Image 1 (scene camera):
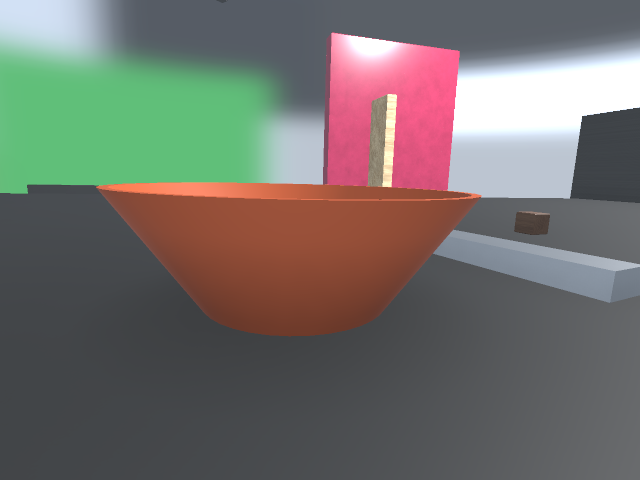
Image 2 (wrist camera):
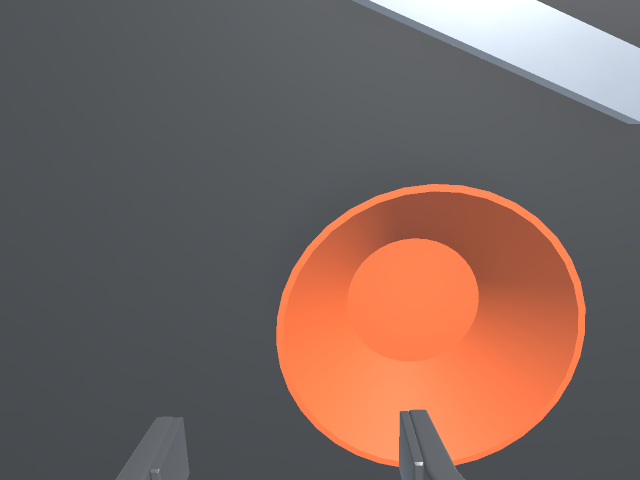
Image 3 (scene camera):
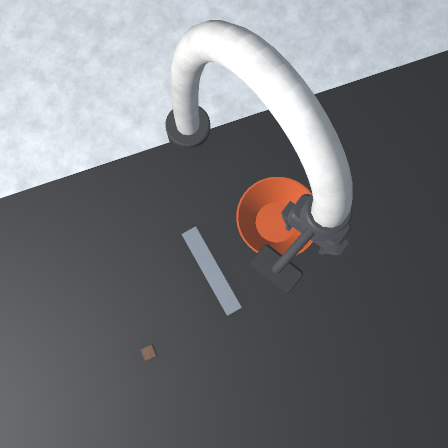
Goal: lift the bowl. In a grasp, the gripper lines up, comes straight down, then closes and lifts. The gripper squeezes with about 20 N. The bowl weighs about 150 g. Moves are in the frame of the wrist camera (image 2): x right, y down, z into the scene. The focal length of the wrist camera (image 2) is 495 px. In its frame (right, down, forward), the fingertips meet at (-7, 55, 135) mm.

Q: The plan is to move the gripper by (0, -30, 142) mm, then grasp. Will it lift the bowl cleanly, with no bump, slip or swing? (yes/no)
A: no

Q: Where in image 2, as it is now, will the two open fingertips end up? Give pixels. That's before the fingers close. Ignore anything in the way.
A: (254, 286) and (358, 283)

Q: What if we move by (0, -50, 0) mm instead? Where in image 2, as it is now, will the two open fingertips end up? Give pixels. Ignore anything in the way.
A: (186, 260) and (399, 254)

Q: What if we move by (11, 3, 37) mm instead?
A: (246, 409) and (412, 404)

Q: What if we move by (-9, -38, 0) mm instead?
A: (153, 307) and (365, 301)

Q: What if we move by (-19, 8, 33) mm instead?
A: (157, 428) and (327, 423)
